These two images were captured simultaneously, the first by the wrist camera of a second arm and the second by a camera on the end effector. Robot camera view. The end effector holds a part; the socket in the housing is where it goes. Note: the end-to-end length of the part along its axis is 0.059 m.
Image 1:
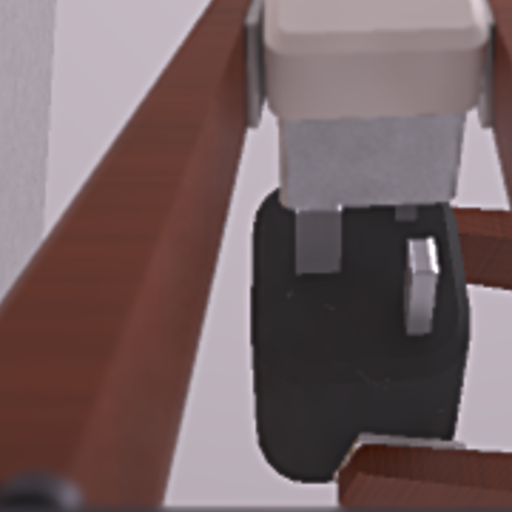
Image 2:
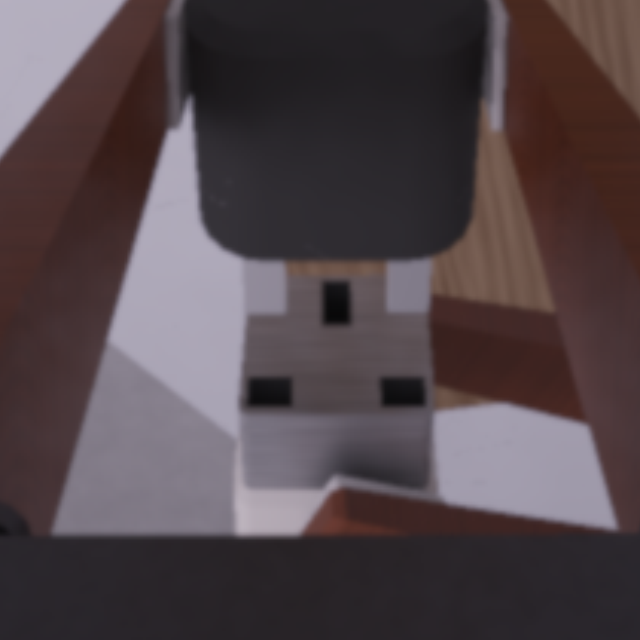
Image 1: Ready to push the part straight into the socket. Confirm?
Yes. It's lined up and straight, so slide it straight in.
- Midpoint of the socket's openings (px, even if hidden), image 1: [362, 118]
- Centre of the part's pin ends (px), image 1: [361, 199]
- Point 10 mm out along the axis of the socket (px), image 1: [360, 158]
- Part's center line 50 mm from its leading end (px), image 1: [354, 353]
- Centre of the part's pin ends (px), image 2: [336, 253]
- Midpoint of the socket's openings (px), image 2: [336, 340]
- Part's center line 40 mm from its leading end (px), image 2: [336, 59]
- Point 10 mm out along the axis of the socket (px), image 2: [336, 299]
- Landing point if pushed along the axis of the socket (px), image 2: [336, 342]
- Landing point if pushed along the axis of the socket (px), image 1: [365, 118]
